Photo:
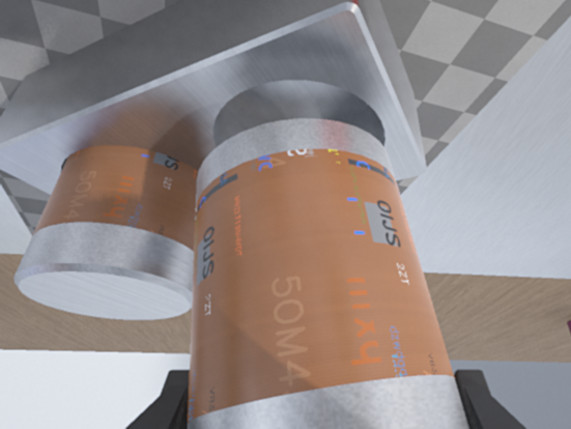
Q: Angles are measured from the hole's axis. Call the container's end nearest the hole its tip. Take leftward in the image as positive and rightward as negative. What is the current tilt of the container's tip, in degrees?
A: 8°
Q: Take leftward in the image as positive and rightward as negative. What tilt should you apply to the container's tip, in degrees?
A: -8°
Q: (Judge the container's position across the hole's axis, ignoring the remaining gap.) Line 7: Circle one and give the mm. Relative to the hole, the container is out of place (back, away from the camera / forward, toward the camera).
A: Forward, toward the camera, 8 mm
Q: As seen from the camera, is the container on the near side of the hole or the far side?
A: near
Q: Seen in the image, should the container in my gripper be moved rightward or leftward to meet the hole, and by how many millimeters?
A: Rightward, 1 mm
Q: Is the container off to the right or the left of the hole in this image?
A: The left
